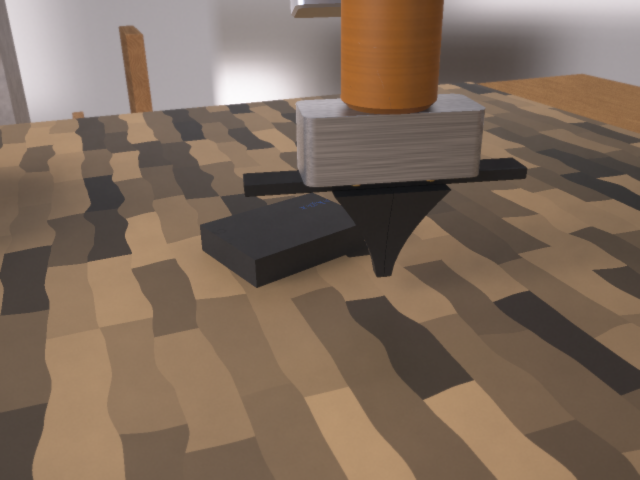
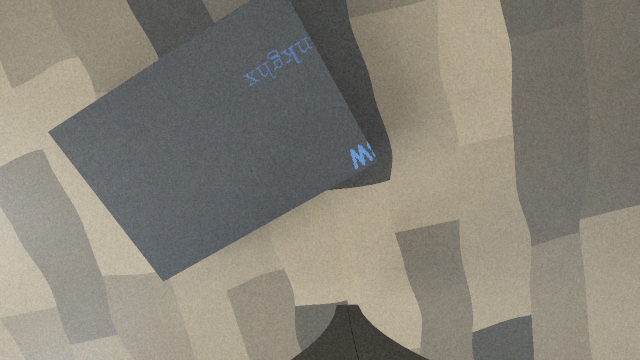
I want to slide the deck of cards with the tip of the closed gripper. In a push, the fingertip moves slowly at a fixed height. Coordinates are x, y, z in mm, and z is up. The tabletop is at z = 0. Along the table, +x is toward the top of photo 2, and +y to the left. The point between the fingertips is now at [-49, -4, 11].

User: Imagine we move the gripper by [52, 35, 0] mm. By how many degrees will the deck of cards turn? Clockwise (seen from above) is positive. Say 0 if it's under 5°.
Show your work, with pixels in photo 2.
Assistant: The push goes from [347, 311] to [241, 172].
In photo 2, it goes mostly up.
The center of mass is at [222, 142].
The push's line passes through the center of mass.
Pushing up, through the center of mass, slides it with almost no turn.
Answer: 0
